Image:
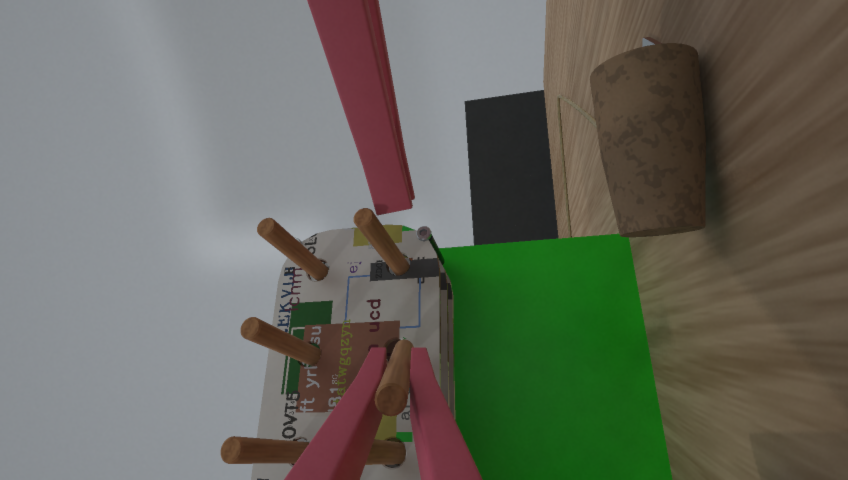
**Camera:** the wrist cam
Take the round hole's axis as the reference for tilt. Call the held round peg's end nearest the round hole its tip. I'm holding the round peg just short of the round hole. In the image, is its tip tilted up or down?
Up
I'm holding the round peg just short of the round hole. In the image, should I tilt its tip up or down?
Down
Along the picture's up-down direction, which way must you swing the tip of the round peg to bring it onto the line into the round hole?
Downward
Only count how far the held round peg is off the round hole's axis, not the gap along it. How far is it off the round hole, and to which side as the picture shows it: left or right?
3.7 mm to the right
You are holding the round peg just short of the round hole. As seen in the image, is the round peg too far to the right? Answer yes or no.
Yes
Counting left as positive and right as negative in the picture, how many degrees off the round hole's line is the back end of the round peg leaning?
-11.9°
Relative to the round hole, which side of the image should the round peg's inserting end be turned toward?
Right
